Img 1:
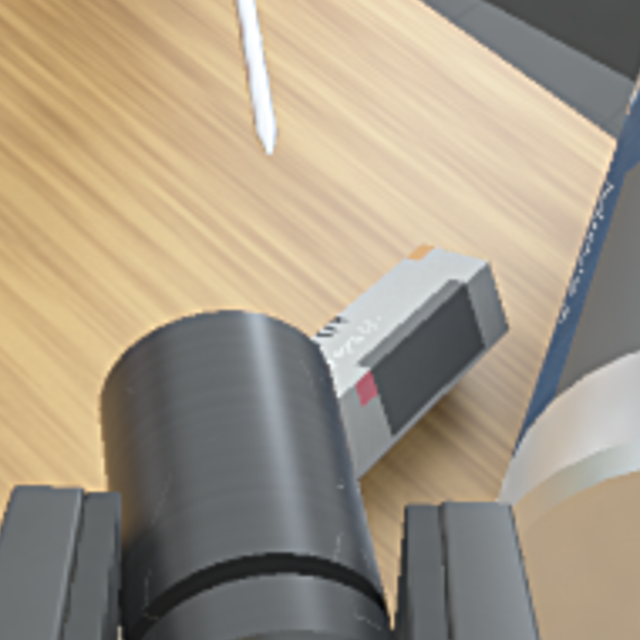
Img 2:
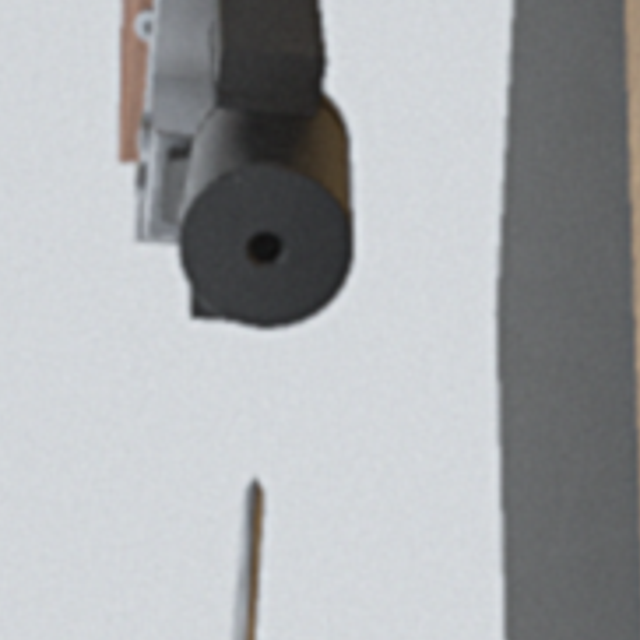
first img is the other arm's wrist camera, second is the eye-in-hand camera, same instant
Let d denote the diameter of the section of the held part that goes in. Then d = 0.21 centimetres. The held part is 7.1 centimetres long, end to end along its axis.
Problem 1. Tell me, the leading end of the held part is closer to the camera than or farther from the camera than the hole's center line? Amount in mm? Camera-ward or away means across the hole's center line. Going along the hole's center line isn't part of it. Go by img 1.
Farther, 2.5 mm

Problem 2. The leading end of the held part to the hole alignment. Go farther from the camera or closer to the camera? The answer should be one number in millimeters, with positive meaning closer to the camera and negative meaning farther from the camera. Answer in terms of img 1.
2.5

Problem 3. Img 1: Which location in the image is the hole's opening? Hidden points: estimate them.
(216, 397)

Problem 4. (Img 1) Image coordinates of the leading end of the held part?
(270, 155)

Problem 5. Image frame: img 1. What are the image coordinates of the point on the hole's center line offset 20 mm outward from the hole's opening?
(190, 241)

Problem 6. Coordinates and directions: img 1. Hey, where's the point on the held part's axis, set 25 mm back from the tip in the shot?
(246, 13)

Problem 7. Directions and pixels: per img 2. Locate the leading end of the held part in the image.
(255, 477)

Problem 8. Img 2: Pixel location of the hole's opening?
(266, 249)

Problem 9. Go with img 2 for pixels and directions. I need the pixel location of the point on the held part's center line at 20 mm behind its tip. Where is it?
(246, 599)

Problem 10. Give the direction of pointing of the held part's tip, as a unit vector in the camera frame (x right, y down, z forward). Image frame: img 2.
[0.00, -0.49, 0.87]

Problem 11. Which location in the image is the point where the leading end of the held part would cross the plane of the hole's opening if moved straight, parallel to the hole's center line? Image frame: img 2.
(264, 328)

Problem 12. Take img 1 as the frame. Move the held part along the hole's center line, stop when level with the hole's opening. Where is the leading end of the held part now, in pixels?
(327, 398)
